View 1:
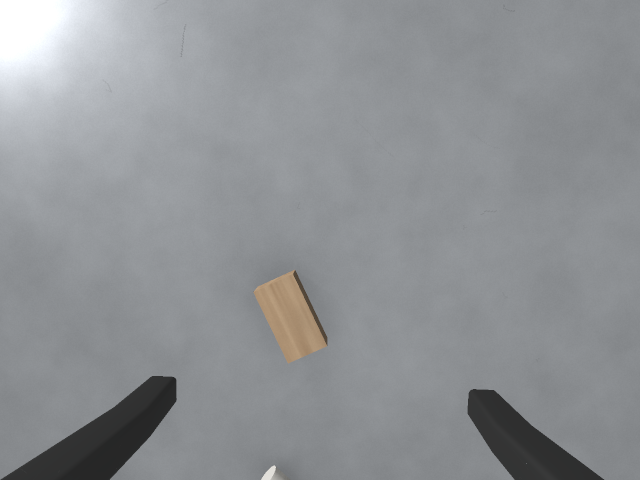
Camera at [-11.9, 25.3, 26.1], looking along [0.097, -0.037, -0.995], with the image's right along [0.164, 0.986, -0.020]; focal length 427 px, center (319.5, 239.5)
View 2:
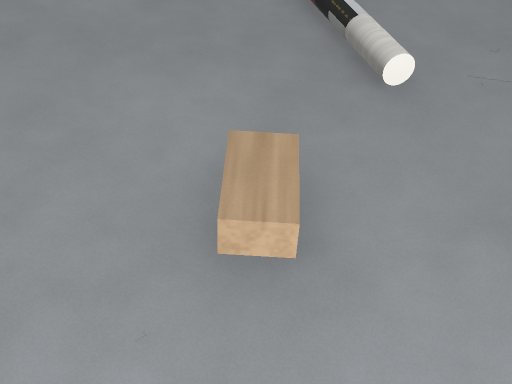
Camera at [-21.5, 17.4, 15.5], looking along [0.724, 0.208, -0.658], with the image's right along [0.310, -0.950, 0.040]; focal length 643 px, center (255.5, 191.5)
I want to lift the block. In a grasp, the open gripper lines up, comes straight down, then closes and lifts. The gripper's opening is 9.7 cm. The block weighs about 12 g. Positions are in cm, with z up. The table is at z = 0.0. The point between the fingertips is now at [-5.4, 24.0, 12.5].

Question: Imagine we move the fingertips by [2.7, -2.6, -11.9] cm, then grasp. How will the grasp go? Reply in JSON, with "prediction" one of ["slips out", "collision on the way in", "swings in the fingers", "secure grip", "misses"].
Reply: {"prediction": "slips out"}

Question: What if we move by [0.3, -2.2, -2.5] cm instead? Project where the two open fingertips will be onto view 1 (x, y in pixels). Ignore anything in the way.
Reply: [146, 378] and [392, 388]
